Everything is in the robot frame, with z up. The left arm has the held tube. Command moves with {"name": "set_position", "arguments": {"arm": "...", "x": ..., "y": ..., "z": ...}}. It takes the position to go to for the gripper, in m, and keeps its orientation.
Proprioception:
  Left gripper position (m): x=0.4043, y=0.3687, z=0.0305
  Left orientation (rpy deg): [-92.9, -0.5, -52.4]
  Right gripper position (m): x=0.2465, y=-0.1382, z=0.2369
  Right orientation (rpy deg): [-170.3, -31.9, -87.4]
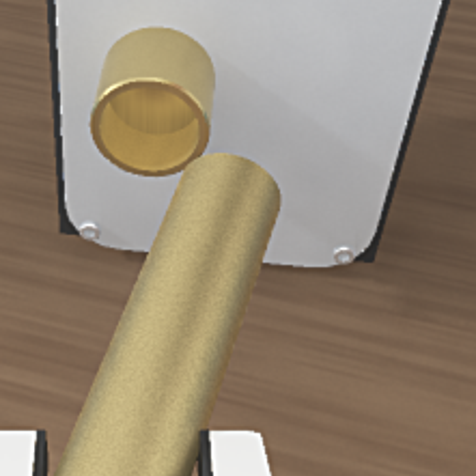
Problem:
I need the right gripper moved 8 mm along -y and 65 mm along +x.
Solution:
{"name": "set_position", "arguments": {"arm": "right", "x": 0.3115, "y": -0.1462, "z": 0.2369}}
